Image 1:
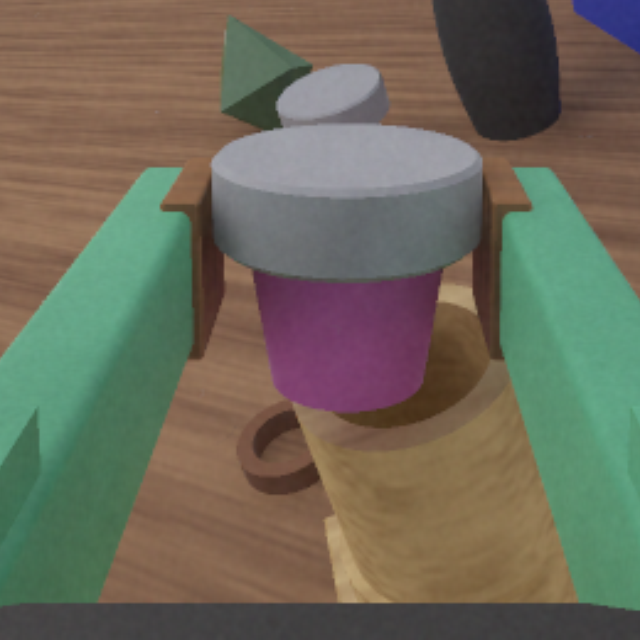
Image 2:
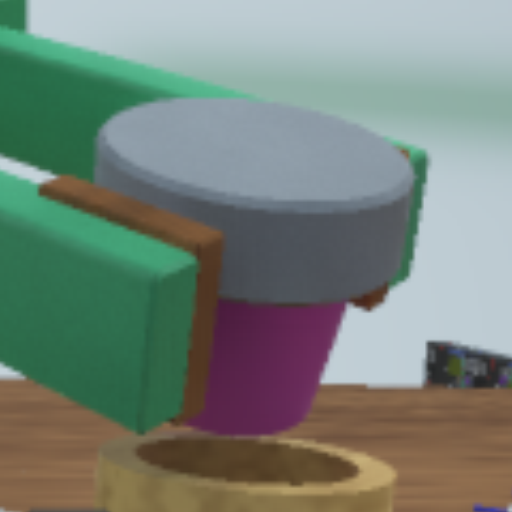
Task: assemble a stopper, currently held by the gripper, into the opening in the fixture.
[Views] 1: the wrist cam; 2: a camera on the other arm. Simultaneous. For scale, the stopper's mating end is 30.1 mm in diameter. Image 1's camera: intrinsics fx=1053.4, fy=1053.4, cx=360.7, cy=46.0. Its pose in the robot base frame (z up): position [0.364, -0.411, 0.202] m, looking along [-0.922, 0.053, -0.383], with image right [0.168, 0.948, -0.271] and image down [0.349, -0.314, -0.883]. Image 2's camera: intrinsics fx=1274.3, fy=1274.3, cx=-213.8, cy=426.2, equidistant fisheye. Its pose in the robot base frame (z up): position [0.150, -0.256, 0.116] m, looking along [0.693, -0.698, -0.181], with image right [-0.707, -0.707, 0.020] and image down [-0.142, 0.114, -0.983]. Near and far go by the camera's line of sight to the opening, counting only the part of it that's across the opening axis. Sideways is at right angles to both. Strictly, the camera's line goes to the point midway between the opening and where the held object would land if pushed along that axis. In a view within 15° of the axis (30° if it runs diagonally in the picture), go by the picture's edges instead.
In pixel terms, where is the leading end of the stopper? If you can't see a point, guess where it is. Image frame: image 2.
(227, 391)
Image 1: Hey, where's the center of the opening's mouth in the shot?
(403, 359)
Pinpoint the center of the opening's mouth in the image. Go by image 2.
(247, 459)
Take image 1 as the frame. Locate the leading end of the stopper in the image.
(347, 374)
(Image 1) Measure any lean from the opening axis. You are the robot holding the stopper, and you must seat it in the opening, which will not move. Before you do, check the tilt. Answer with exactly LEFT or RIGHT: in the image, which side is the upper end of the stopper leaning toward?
RIGHT
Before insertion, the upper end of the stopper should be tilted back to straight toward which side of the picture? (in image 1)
Left
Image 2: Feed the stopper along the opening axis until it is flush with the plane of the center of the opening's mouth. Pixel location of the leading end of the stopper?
(223, 441)
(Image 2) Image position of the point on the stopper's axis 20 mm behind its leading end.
(244, 261)
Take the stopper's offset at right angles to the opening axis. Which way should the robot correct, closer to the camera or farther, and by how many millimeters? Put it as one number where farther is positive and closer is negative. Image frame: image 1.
+7.7 mm
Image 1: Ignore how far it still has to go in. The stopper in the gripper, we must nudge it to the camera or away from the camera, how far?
Away from the camera, 7.7 mm.
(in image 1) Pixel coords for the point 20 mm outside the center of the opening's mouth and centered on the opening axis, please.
(372, 265)
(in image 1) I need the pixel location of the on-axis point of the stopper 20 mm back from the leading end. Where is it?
(347, 255)
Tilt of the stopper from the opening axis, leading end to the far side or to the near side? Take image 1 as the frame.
Near side
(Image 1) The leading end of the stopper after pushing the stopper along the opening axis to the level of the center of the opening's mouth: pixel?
(360, 409)
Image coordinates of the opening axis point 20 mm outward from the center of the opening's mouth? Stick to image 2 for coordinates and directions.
(258, 309)
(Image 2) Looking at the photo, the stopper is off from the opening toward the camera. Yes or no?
No
